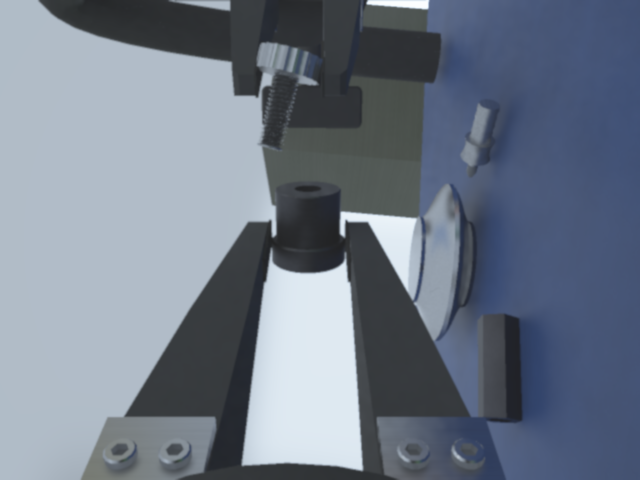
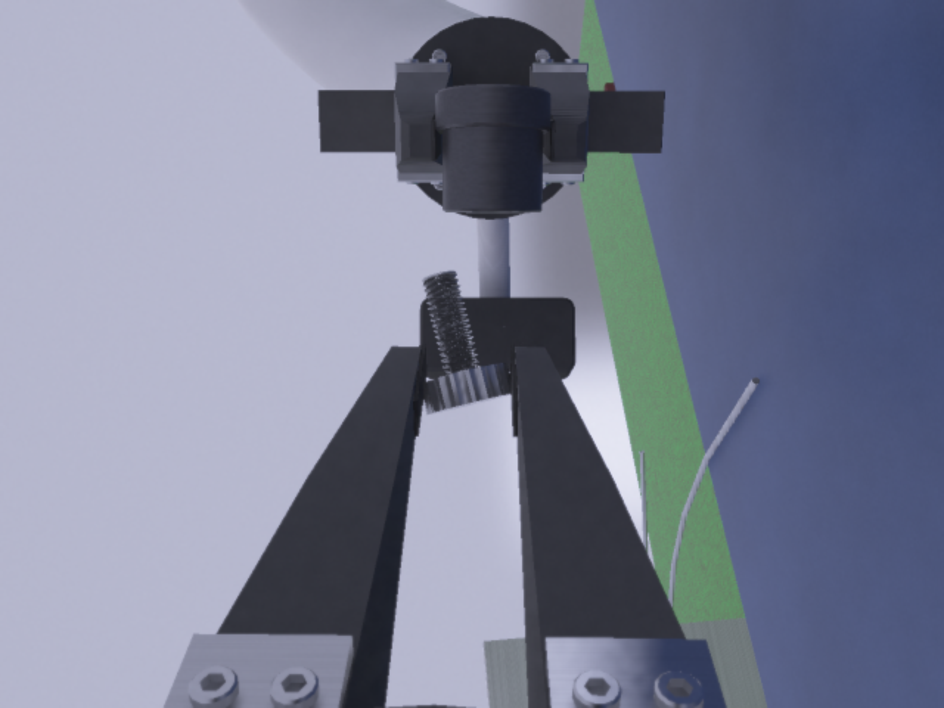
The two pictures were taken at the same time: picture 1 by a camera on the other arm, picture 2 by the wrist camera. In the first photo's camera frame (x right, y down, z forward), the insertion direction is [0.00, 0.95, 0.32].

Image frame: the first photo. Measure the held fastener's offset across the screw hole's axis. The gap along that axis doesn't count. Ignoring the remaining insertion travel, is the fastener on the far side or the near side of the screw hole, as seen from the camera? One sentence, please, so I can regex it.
It is on the near side.
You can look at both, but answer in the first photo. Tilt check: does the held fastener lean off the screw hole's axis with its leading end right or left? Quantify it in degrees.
left, 14.9 degrees
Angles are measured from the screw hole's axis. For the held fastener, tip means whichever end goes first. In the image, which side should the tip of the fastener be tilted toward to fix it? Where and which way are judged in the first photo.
Right
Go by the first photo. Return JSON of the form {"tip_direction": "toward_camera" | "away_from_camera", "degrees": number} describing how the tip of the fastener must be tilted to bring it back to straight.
{"tip_direction": "away_from_camera", "degrees": 11.6}
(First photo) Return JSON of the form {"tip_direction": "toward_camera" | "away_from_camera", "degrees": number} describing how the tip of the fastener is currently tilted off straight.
{"tip_direction": "toward_camera", "degrees": 11.6}
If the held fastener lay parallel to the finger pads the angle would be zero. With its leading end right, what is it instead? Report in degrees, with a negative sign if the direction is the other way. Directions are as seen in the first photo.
-14.2
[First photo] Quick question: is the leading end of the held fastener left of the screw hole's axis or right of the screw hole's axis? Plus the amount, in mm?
left, 11.5 mm
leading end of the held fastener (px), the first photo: (269,148)
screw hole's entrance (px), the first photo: (308,188)
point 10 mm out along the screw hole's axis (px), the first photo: (307,156)
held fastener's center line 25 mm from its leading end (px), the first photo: (289,64)
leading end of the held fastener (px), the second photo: (438,275)
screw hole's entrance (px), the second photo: (492,212)
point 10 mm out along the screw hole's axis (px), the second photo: (492,260)
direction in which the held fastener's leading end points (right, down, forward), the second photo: [-0.24, -0.97, 0.08]
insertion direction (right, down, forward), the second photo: [0.00, -0.99, -0.14]
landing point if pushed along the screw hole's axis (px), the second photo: (438,212)
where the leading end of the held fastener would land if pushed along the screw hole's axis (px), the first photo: (270,191)
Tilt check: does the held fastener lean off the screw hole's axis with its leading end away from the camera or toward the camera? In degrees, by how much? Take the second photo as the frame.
away, 12.7 degrees
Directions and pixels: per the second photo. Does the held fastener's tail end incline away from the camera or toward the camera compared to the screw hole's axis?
toward
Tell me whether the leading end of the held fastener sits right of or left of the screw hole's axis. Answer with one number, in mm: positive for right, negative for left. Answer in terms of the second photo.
-11.3
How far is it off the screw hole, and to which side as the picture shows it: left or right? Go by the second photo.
11.3 mm to the left
